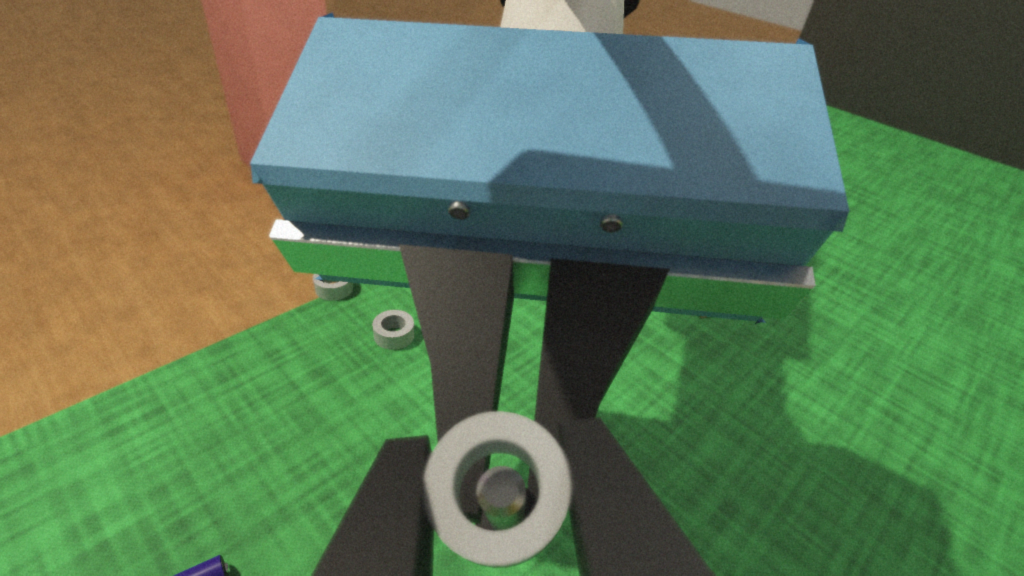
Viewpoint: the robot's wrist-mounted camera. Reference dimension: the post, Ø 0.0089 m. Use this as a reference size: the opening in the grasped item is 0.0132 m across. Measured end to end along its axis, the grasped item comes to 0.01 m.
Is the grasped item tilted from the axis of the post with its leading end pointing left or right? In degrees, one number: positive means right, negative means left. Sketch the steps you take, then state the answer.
Leading end at (499, 493)
10 mm back along its center line: (496, 483)
If it were straight, that would be at (496, 483)
The difference has a component of 0.2 px right
At about 6.75 px/mm, that's 0.2 / 6.75 = 0.0 mm
Its rear end leans asin(0.0 / 10) = 0° that way
Answer: 0
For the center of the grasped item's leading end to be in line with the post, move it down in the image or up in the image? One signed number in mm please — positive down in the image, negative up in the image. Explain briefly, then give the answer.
Leading end at (499, 493), post at (500, 489)
Gap along the axis ≈ 7.3 mm
Pushed straight on, it lands at (501, 500)
Its miss has a component of 10.6 px down in the image
Scale that way ≈ 5.95 px/mm
Offset = 10.6 / 5.95 = 1.8 mm
Answer: -1.8
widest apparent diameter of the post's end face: 35 px
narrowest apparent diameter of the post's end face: 34 px
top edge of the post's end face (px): (501, 472)
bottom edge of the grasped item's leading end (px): (498, 567)
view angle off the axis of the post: 9 deg
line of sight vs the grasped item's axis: 9 deg
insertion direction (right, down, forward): [0.03, 0.47, 0.88]
